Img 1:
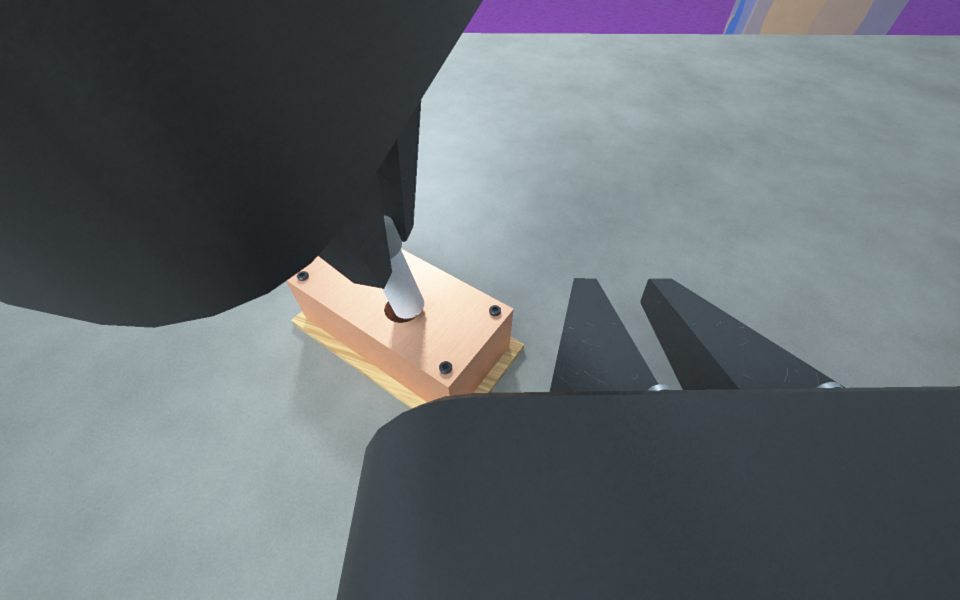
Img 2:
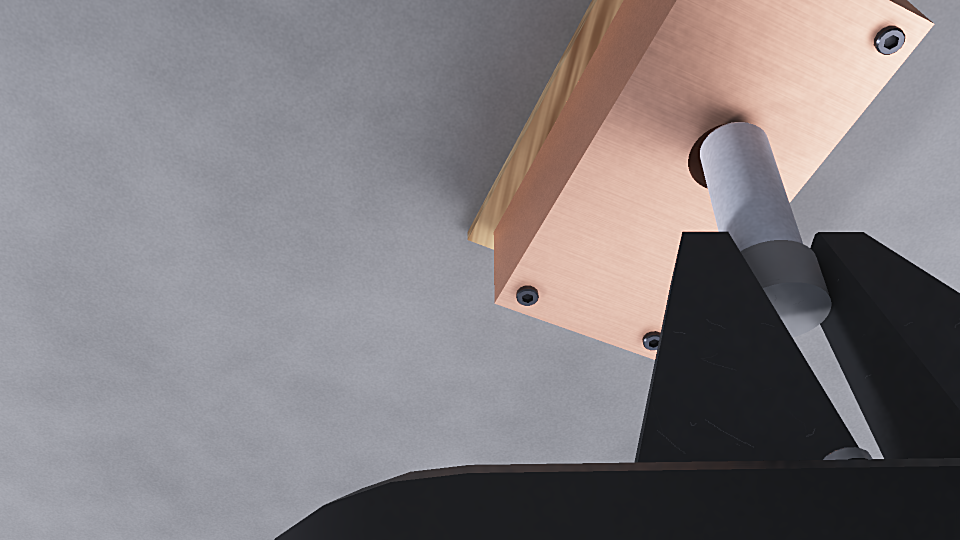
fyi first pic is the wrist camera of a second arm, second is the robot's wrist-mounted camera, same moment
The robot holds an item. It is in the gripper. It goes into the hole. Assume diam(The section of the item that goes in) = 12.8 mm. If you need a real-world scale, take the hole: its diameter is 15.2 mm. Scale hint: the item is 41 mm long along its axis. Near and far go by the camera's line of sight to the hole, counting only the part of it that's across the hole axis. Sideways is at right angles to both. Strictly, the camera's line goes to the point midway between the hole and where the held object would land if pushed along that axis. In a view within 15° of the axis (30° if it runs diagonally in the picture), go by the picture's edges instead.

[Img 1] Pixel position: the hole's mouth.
x=402, y=308
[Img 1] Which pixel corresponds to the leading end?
x=410, y=307
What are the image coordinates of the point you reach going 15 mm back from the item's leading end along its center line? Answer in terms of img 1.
x=397, y=282
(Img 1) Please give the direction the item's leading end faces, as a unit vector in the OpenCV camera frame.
[0.20, 0.66, 0.73]
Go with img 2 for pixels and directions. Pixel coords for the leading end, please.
x=732, y=145
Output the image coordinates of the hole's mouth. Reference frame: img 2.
x=727, y=157
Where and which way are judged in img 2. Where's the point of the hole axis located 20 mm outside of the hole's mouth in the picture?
x=753, y=214
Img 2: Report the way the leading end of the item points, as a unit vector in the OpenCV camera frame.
[0.01, -0.76, 0.65]
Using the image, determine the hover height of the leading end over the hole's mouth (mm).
1
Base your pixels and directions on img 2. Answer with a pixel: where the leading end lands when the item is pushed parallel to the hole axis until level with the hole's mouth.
x=731, y=142
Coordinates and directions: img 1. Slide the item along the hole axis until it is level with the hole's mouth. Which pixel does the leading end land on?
x=410, y=309
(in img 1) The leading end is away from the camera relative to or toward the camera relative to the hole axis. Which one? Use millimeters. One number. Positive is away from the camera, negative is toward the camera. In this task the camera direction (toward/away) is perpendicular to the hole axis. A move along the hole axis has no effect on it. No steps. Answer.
-2
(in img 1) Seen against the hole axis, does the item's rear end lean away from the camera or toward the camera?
Away
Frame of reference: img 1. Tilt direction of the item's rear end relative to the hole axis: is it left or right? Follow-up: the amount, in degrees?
10 degrees left
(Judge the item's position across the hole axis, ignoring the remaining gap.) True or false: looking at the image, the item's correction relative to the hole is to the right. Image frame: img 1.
False
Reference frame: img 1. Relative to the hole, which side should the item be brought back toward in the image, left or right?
Left
